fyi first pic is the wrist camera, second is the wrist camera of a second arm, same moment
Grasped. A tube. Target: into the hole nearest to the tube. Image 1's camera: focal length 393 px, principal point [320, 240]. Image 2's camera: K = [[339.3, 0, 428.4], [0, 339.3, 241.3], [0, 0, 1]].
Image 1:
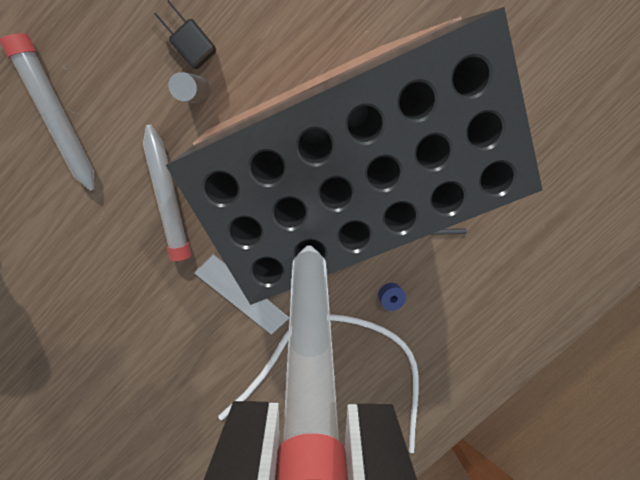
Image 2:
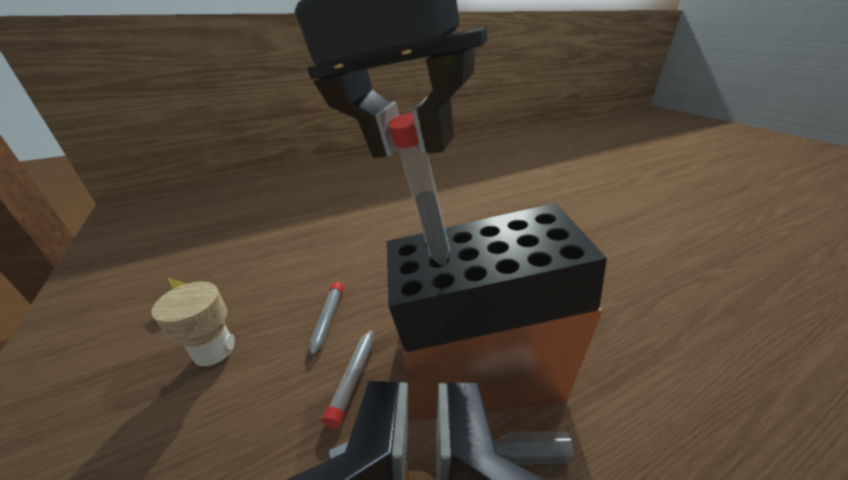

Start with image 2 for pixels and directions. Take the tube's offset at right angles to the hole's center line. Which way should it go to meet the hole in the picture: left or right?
Left
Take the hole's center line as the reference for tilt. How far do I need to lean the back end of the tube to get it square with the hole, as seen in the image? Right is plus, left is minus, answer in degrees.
2°
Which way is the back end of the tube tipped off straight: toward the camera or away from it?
The back end is tipped toward the camera.
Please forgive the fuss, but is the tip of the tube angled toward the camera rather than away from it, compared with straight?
No
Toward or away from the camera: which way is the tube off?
Away from the camera
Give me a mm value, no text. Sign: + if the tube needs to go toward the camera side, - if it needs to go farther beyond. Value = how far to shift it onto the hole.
7.3
